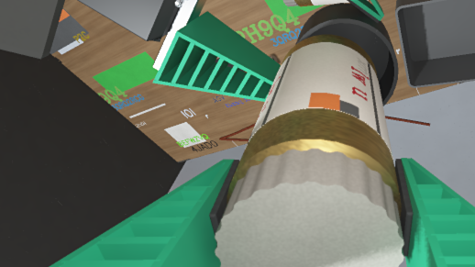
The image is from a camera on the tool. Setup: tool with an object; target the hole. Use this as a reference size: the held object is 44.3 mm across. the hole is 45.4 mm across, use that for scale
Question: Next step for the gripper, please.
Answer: Shift the object 6.8 mm to the right and 4.1 mm nearer to the camera. Then push it straight in.

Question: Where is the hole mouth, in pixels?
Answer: (344, 74)

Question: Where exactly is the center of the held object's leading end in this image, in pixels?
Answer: (328, 82)

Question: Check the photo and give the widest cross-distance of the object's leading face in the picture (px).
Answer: 89 px

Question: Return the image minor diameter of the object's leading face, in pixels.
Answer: 83 px

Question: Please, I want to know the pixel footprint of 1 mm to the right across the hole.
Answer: 2.2

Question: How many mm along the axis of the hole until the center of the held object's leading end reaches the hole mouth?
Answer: 0.2 mm

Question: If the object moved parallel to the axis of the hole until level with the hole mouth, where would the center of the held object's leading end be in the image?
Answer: (328, 82)
